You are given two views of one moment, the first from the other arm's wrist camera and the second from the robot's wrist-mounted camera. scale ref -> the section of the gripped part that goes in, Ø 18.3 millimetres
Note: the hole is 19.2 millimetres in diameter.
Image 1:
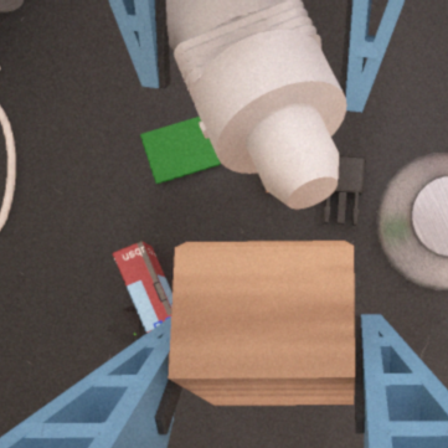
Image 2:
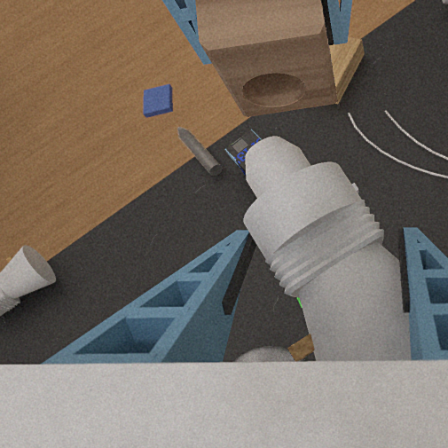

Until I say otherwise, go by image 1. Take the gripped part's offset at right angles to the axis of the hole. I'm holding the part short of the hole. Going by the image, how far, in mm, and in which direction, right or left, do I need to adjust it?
4.7 mm, left
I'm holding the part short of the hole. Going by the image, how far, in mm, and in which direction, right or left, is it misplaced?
4.7 mm, right
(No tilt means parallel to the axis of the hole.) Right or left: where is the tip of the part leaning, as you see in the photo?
right
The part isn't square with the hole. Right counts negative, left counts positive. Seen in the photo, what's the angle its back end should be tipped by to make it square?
-23.6°
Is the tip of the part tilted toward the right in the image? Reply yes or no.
yes
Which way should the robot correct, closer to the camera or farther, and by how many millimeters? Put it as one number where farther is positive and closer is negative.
+2.6 mm
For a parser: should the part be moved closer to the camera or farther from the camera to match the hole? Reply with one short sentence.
It should be moved farther from the camera.
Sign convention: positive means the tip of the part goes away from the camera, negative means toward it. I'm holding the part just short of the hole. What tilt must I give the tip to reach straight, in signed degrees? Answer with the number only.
3.3
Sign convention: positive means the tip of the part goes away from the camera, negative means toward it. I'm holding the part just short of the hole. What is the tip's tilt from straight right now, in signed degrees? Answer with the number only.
-3.3
